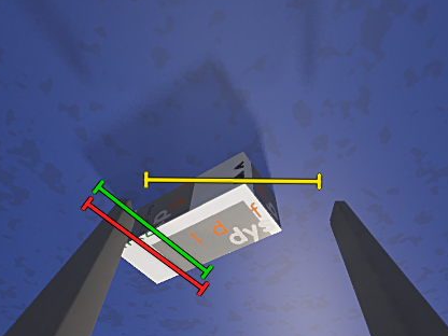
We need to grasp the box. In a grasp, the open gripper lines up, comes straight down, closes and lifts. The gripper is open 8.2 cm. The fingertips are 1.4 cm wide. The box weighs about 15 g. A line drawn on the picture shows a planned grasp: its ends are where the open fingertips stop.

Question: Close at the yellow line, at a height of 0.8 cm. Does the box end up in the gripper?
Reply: No
